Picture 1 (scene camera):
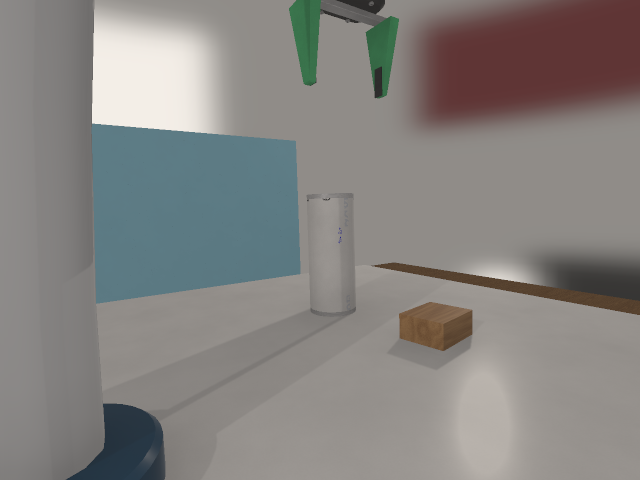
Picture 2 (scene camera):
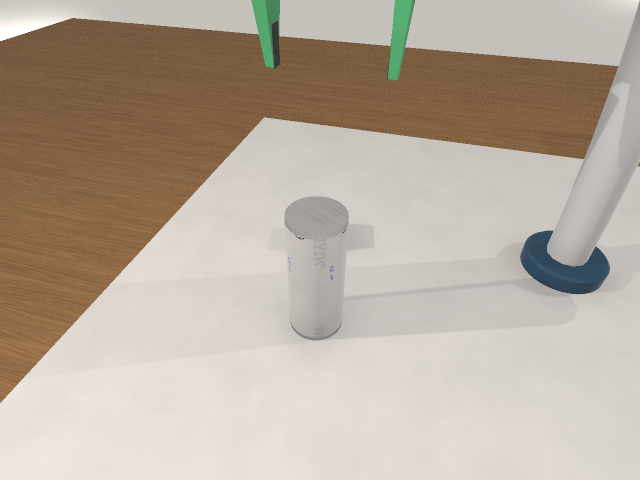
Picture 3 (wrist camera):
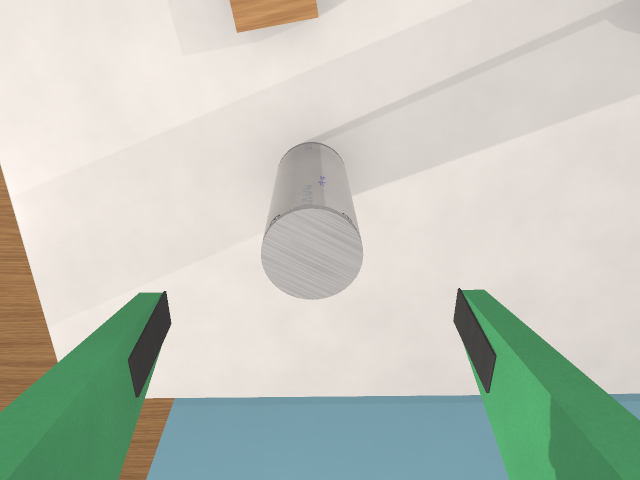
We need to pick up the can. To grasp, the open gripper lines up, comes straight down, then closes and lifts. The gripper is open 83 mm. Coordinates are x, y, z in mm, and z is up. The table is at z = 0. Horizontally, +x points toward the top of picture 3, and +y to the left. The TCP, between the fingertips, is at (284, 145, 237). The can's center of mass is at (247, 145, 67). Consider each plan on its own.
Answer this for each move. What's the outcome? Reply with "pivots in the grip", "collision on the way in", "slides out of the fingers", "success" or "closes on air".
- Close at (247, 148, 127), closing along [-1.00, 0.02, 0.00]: success
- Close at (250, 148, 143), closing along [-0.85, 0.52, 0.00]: closes on air
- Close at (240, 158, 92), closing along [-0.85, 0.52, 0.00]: success
